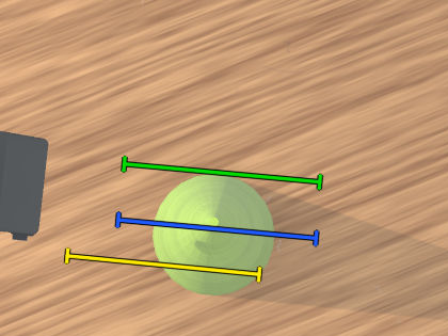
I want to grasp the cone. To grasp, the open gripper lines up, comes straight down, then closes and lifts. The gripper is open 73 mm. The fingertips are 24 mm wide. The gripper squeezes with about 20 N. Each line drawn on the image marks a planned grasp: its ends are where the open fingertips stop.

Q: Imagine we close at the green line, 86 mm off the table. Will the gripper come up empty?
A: Yes
